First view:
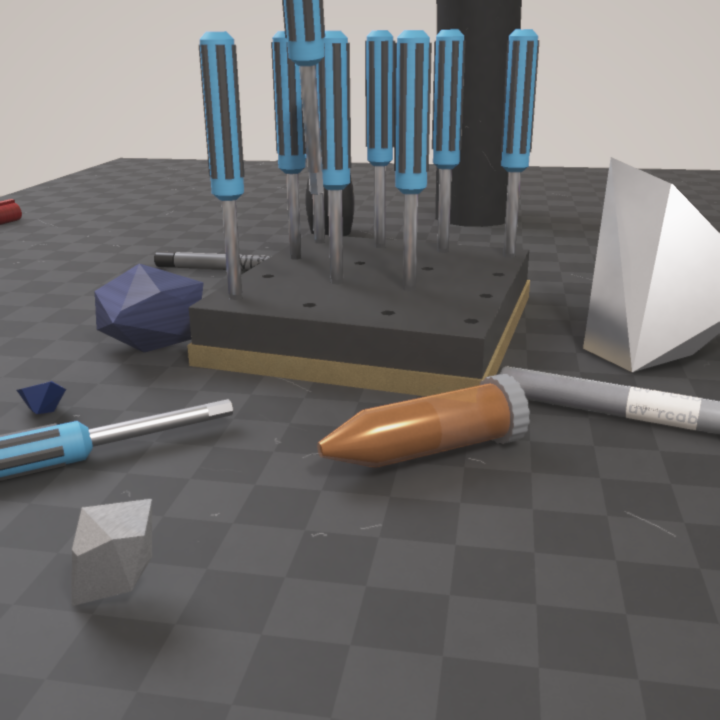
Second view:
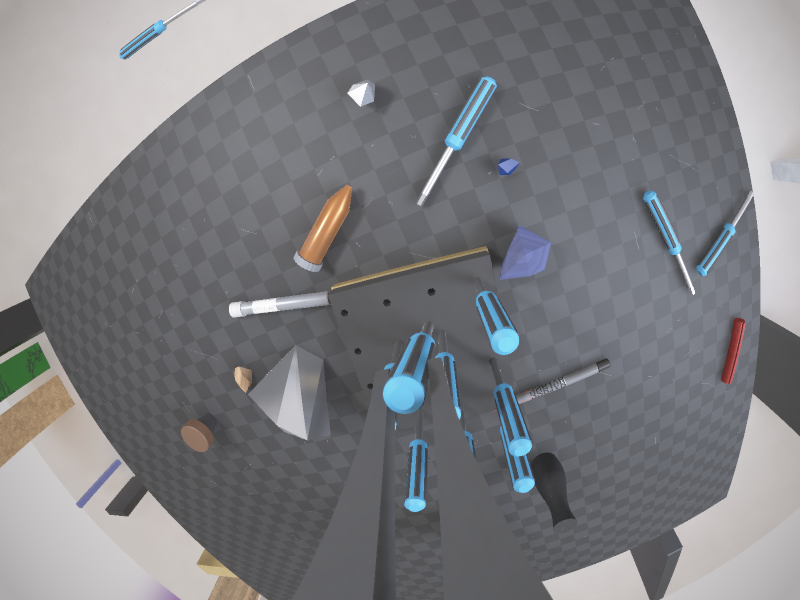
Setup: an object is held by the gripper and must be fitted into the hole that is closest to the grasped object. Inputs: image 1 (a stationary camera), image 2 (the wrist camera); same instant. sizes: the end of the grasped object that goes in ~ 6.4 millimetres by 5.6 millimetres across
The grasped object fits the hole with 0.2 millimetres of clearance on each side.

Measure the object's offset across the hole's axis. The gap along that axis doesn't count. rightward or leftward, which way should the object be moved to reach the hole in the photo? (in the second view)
rightward

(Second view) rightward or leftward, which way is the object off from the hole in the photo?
leftward

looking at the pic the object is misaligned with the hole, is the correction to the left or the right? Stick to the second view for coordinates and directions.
to the right

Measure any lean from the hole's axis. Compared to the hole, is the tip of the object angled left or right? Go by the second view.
Right.

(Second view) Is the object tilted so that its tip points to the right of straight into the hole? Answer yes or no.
yes

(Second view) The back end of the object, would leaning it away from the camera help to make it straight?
Yes

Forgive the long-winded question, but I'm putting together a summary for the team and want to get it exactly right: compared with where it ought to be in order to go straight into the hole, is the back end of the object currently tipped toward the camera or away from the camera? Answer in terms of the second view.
Toward

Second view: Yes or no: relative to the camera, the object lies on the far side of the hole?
Yes
